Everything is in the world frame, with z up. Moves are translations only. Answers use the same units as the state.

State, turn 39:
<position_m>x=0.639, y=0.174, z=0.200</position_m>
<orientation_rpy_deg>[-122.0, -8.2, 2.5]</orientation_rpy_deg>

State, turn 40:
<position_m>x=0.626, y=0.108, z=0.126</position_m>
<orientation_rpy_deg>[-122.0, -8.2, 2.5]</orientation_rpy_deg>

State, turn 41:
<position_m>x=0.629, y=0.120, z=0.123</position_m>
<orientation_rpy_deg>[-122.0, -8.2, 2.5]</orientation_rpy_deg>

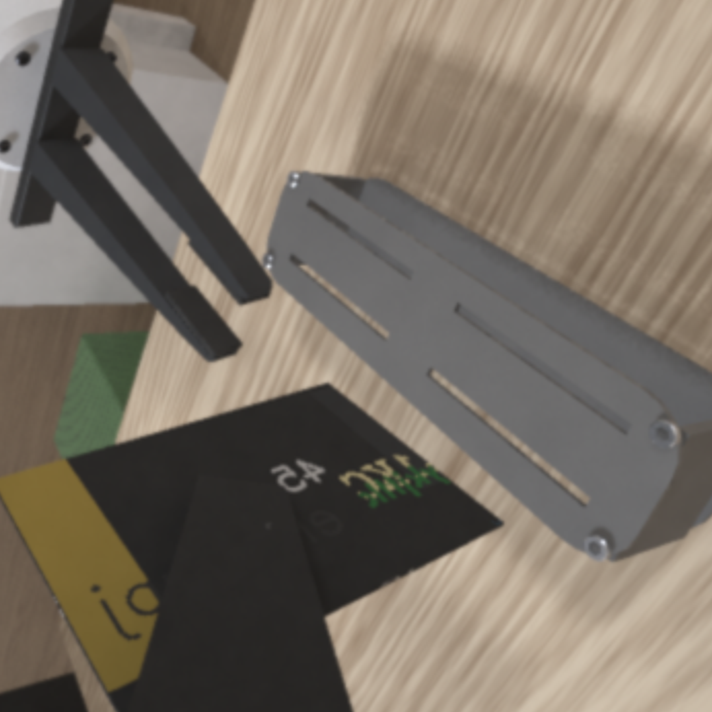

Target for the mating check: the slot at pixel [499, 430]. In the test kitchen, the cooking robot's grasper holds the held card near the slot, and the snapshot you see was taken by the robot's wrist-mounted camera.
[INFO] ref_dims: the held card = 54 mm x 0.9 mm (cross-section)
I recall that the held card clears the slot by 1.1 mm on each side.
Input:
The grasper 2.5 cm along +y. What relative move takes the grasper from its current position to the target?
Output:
x=0.000, y=0.025, z=0.000
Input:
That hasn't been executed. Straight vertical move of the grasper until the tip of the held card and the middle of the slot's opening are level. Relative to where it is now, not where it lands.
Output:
x=0.000, y=0.000, z=-0.044
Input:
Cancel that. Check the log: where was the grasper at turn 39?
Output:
x=0.639, y=0.174, z=0.200
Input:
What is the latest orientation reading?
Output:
[-122.0, -8.2, 2.5]
